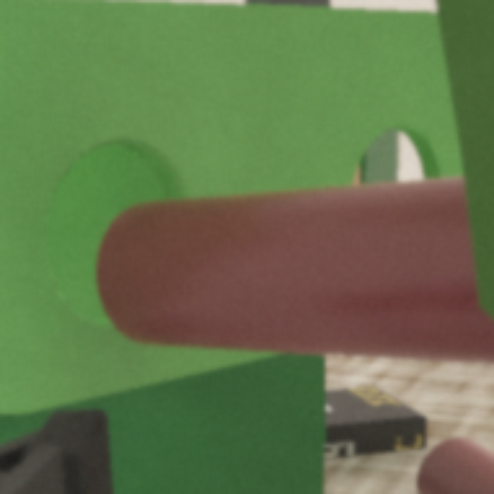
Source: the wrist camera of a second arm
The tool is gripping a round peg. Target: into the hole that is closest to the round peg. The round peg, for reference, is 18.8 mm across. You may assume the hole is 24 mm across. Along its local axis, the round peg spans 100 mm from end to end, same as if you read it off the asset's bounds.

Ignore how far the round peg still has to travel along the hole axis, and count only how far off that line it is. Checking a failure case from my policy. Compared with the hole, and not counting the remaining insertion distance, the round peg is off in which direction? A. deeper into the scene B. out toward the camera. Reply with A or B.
A
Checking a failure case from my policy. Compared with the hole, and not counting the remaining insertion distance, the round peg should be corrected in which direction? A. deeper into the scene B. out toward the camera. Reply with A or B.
B
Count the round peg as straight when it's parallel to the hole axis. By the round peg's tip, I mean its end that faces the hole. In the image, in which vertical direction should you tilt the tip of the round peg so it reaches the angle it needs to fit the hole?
Up
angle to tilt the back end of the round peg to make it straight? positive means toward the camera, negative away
-2°
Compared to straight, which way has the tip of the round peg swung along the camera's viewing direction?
Away from the camera
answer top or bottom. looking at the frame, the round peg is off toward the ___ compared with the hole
bottom
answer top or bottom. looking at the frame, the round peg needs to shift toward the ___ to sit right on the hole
top
